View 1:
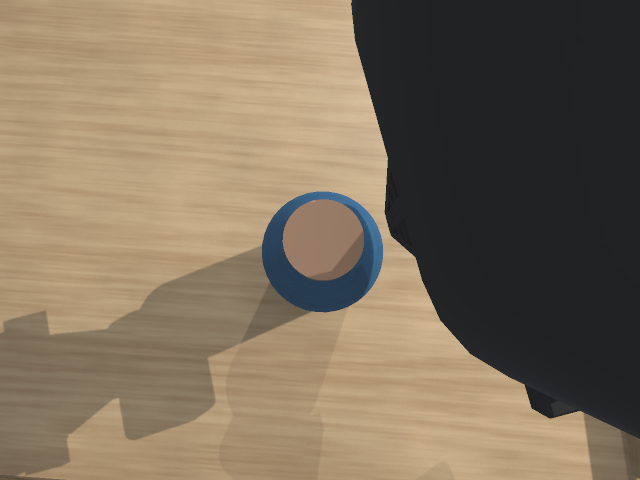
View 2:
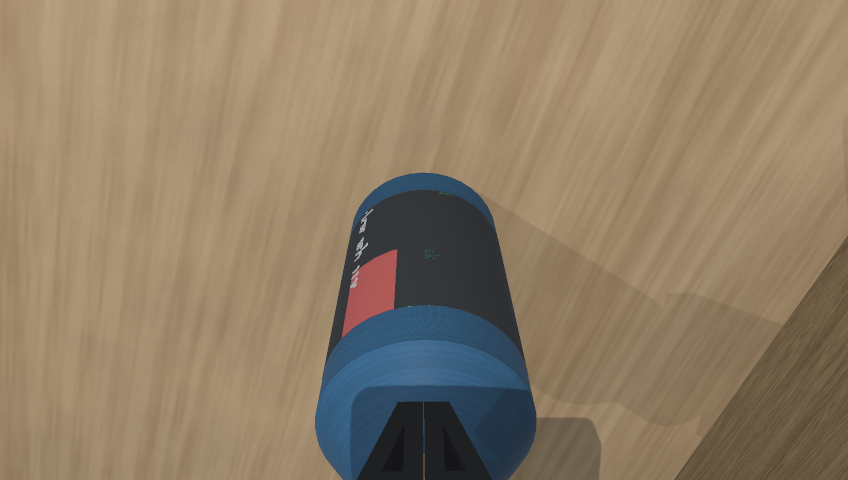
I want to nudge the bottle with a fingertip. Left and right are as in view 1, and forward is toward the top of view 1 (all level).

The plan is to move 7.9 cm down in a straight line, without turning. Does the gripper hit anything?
Yes
